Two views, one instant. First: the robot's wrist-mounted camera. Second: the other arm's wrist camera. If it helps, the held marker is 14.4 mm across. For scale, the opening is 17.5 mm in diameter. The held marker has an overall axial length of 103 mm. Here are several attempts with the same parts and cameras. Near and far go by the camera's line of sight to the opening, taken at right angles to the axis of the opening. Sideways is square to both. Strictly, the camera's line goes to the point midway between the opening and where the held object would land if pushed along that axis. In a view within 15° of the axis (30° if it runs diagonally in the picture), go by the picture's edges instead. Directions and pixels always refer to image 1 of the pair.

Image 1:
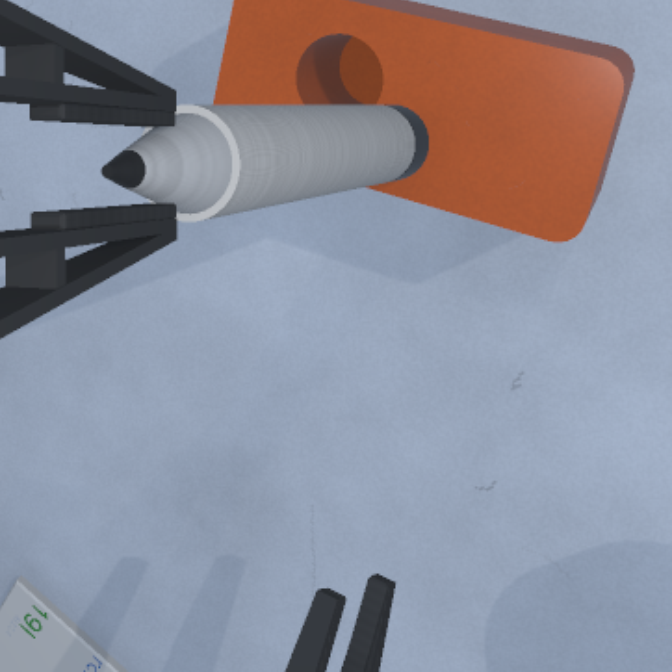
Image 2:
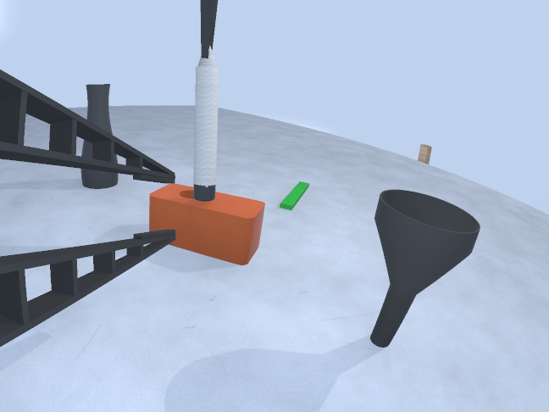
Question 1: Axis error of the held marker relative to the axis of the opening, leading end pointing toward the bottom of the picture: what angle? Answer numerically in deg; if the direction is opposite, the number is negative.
7
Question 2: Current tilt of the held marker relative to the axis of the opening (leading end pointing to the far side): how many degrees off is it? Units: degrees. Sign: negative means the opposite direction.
0
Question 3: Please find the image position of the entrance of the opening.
(338, 79)

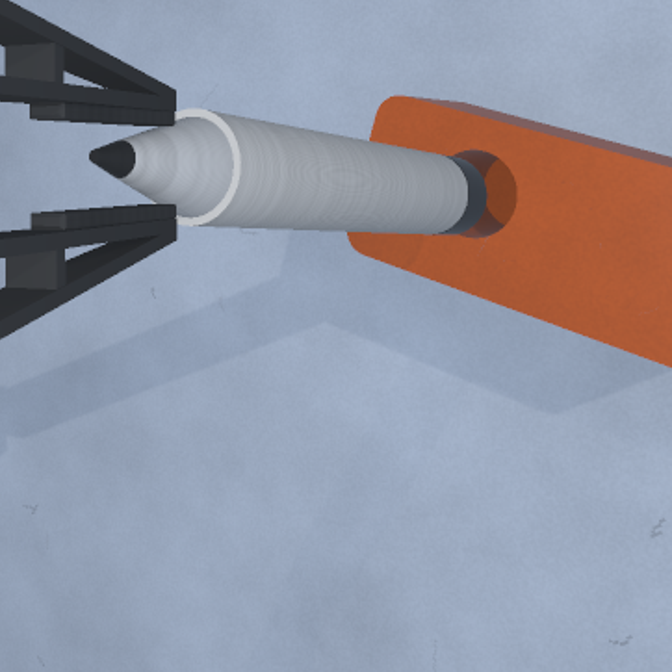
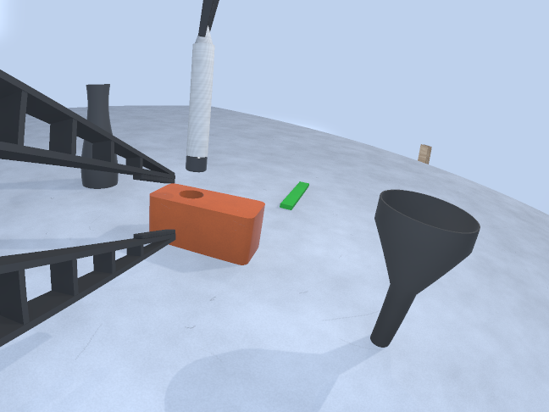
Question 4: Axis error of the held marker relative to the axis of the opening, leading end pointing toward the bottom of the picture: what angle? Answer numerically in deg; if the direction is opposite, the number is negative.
4
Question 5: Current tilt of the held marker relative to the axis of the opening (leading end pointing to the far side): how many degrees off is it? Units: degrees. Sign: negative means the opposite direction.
1
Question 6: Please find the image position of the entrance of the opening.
(473, 193)

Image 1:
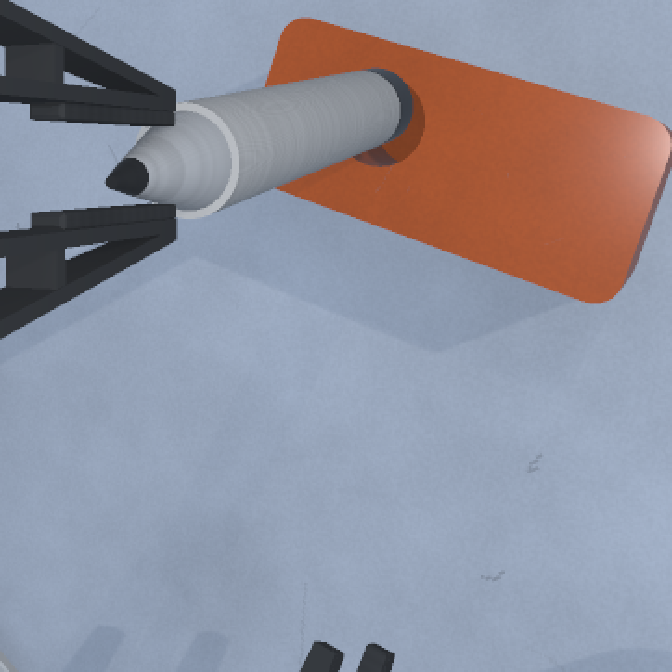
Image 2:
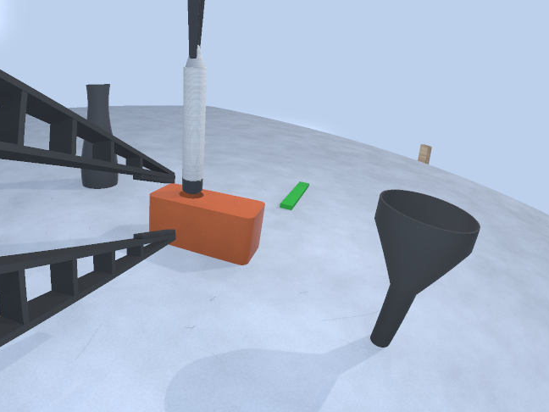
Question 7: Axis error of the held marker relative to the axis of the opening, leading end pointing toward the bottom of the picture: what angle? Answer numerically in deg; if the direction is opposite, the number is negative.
-7
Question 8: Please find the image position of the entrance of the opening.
(379, 121)

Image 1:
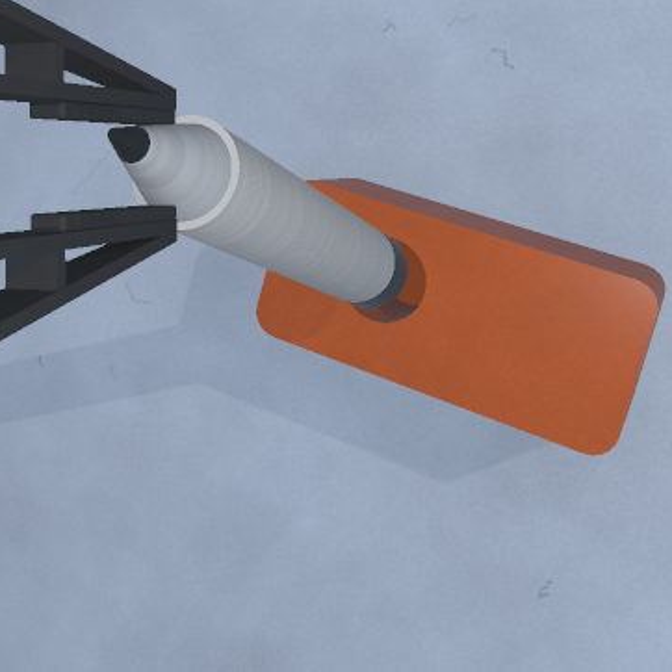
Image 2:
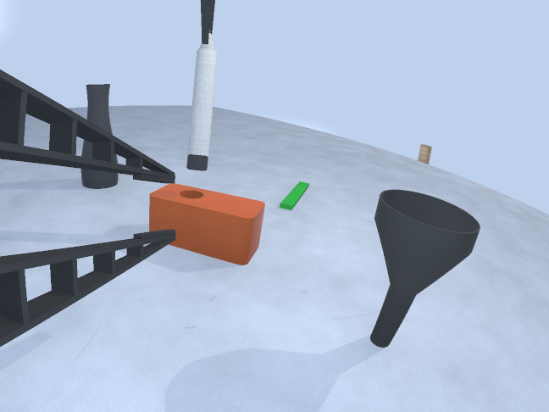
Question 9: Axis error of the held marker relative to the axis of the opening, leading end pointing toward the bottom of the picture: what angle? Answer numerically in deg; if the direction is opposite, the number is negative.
12
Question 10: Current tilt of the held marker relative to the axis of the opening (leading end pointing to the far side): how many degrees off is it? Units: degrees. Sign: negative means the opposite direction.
5
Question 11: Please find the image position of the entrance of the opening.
(383, 279)

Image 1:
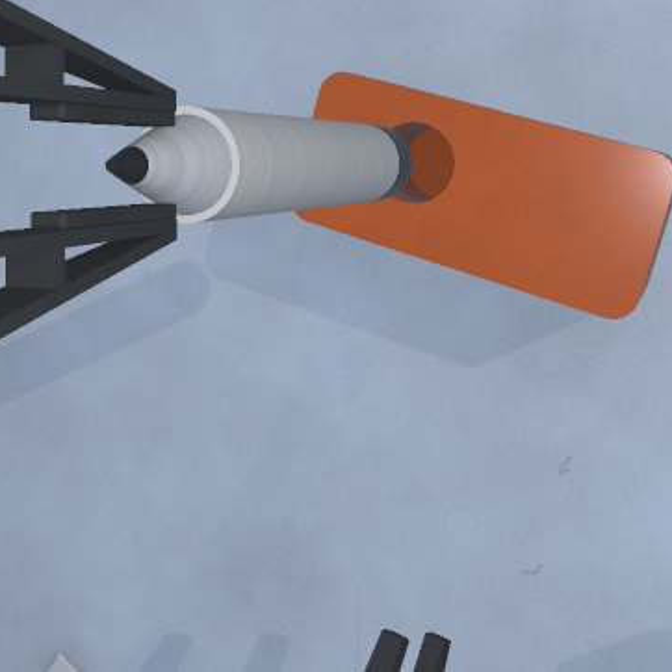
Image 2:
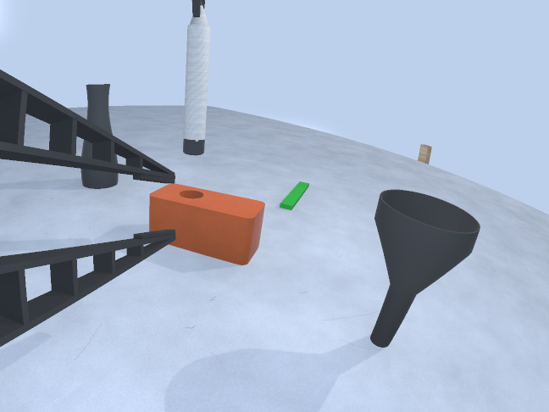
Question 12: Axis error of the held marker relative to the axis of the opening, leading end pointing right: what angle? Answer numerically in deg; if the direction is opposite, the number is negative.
0
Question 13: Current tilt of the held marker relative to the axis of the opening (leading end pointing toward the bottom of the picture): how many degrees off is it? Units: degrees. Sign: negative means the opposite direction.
0
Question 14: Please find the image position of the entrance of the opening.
(413, 162)
